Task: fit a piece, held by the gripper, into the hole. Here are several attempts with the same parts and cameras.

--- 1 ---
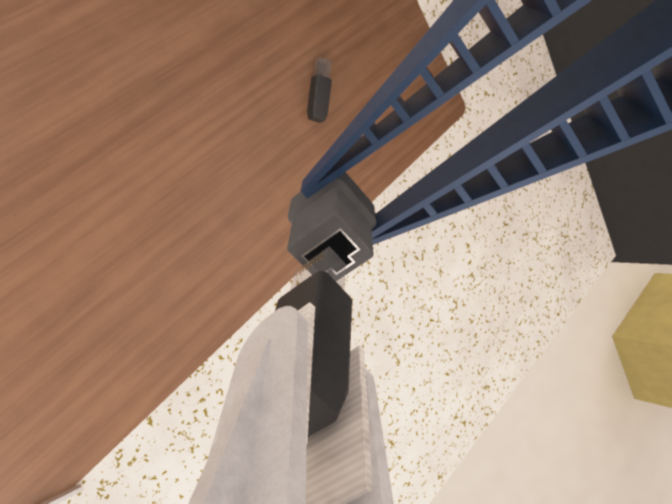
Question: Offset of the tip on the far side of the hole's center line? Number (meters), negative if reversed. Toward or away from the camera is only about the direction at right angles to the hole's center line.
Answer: 0.0030

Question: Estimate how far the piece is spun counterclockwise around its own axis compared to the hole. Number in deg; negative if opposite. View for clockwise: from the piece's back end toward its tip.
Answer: 1

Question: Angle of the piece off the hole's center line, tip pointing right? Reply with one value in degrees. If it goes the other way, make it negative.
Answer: 2
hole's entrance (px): (330, 252)

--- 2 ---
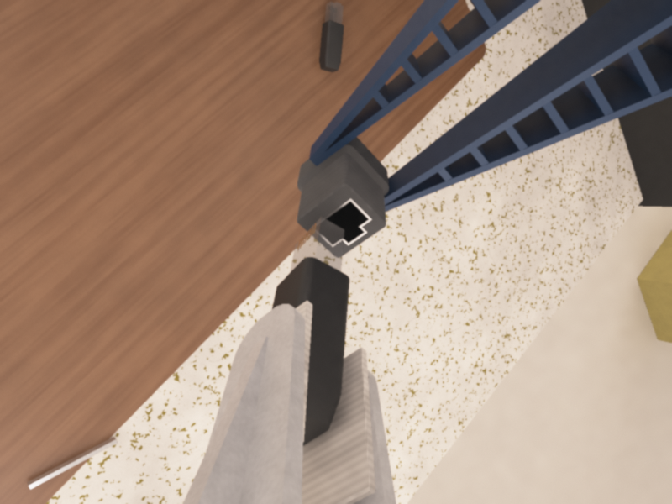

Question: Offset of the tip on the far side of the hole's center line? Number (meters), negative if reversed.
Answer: 0.0016

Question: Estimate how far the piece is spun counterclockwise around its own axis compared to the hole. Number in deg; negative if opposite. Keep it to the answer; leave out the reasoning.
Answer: 13

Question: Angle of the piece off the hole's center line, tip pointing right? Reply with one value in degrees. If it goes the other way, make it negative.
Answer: 2
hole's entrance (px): (341, 223)

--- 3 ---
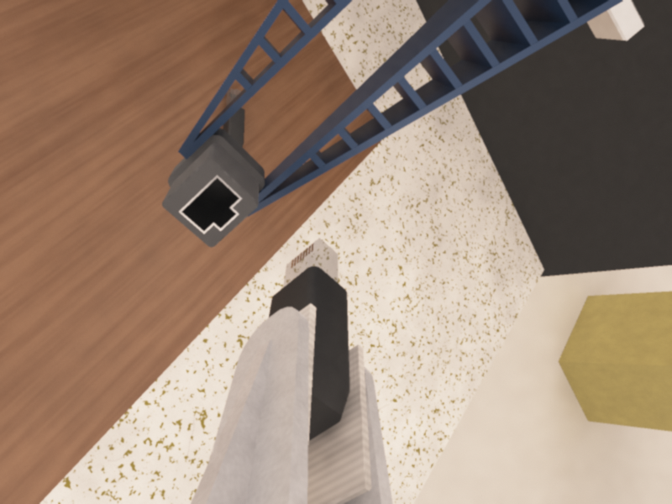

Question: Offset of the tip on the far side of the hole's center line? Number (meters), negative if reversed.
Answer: 0.0131

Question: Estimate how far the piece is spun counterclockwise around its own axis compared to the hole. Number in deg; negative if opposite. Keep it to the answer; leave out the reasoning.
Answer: 2

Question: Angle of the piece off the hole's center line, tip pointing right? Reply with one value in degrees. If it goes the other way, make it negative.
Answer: 7
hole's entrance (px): (210, 205)

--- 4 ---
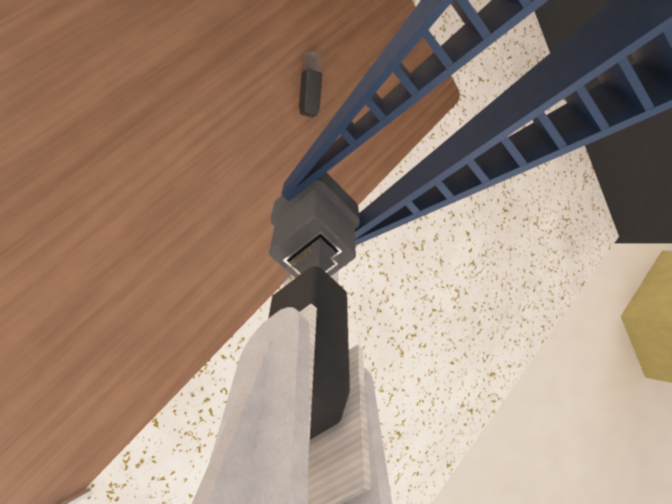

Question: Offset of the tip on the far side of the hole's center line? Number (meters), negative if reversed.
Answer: 0.0000

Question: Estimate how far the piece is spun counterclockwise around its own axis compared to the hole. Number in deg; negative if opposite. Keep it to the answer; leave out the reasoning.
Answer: 0

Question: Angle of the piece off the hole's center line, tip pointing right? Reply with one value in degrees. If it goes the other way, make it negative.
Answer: 0
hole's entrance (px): (312, 255)

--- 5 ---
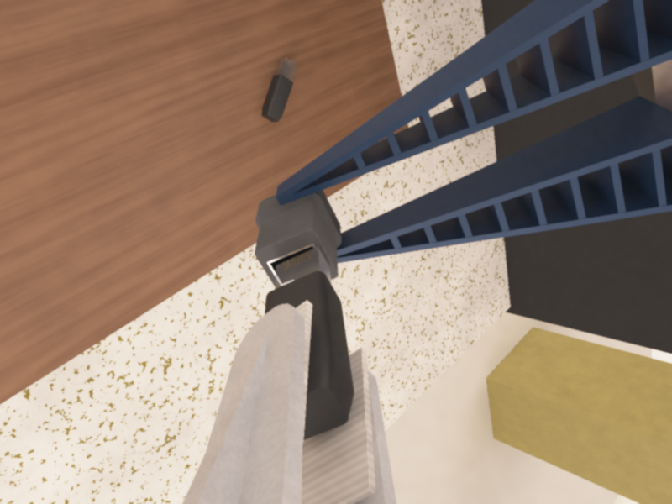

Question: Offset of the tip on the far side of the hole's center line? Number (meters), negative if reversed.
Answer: -0.0002

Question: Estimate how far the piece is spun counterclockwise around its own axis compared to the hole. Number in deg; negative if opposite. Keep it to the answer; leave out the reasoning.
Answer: 1

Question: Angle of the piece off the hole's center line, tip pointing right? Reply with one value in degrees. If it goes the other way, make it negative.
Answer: -2
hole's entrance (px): (296, 265)

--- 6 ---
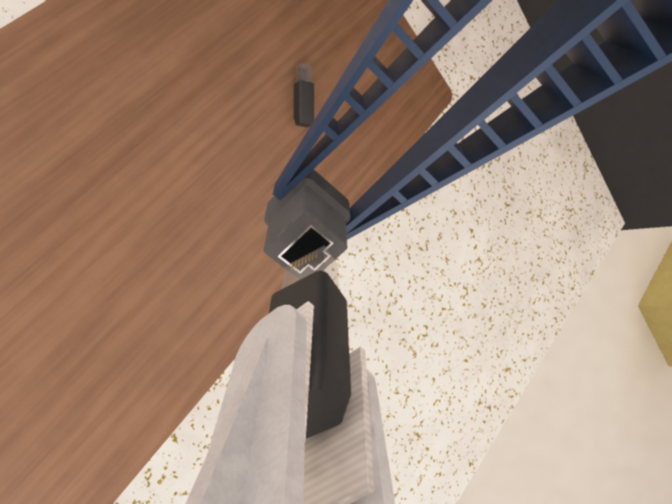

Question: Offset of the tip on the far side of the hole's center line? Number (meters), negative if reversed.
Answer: 0.0007

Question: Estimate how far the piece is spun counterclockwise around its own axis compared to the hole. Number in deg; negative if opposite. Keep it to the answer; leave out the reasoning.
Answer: -15

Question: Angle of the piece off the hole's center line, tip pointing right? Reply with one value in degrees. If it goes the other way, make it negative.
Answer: 1
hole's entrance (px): (305, 249)

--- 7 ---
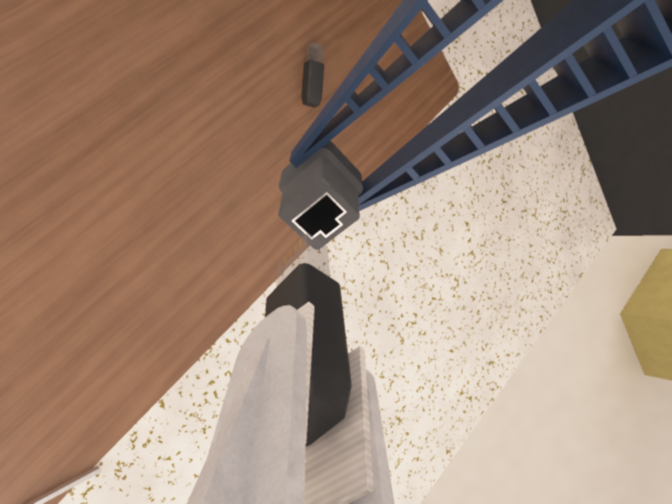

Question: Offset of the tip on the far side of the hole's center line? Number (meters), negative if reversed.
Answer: 0.0030

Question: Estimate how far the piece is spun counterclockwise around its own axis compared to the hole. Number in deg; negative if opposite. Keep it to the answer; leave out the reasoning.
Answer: 8

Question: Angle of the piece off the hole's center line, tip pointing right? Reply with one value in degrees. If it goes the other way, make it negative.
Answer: -4
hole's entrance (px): (319, 216)
